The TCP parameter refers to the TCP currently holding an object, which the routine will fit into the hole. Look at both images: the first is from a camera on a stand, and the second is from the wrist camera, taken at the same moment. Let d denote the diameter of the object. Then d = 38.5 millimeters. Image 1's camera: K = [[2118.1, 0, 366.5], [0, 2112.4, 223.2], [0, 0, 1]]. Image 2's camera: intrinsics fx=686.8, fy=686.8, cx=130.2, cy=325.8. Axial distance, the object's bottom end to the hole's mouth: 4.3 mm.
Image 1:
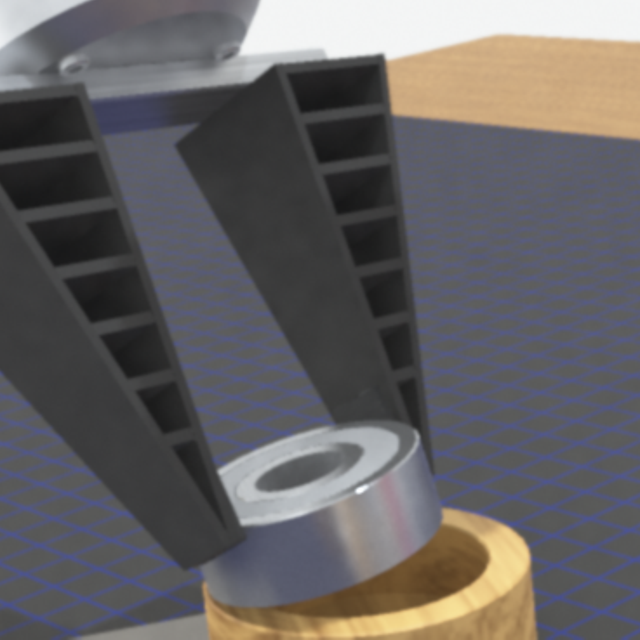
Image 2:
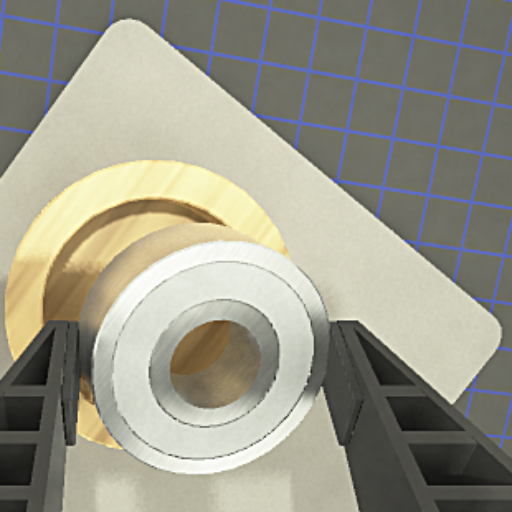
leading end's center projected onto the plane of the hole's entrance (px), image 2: [184, 330]

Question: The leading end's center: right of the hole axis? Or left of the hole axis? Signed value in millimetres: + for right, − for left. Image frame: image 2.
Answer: 5.3

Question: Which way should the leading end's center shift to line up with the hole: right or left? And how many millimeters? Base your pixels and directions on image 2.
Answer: left, 5.3 mm

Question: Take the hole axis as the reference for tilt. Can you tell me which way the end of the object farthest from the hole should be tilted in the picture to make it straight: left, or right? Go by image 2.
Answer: Left

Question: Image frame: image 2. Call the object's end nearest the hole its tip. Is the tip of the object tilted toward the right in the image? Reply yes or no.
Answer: no
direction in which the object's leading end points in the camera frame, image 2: [-0.23, -0.34, 0.91]
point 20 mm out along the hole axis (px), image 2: [175, 334]
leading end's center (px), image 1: [325, 547]
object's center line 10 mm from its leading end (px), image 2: [208, 357]
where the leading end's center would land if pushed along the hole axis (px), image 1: [327, 573]

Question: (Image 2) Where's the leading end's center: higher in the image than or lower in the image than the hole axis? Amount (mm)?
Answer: lower, 3.4 mm
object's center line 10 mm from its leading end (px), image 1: [305, 489]
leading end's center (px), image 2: [189, 335]

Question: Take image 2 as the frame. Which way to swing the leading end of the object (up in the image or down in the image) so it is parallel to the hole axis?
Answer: down
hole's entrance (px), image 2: [154, 312]
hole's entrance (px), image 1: [365, 565]
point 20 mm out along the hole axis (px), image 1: [353, 445]
